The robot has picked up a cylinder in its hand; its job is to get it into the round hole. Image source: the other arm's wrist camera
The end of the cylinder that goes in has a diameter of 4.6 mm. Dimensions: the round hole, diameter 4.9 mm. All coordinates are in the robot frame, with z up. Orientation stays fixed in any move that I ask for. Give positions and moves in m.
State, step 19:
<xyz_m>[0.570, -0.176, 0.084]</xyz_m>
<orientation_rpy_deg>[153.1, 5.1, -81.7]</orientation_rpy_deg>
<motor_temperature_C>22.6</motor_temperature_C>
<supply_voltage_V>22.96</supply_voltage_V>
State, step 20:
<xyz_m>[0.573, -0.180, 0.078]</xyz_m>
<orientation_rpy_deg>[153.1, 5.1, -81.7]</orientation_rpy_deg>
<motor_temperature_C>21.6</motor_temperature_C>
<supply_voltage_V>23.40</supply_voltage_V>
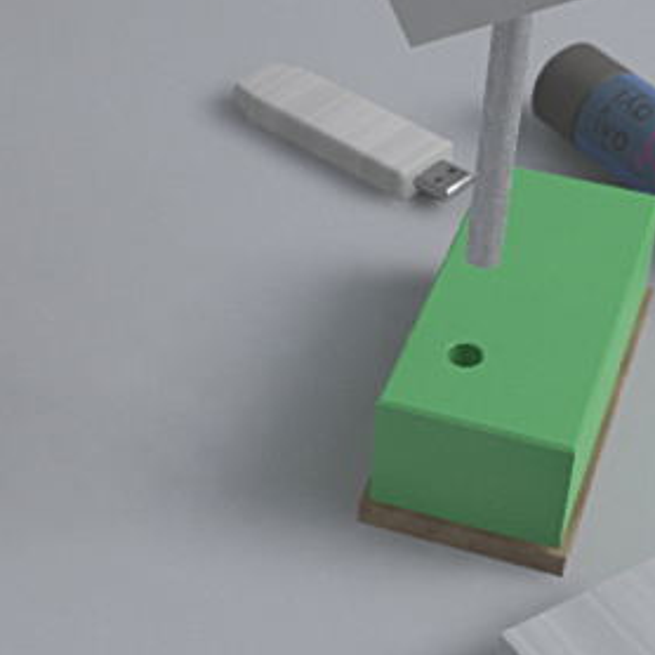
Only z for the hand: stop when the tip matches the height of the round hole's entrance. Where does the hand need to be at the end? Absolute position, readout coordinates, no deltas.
[0.573, -0.180, 0.061]

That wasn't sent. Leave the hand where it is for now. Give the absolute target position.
[0.573, -0.180, 0.078]
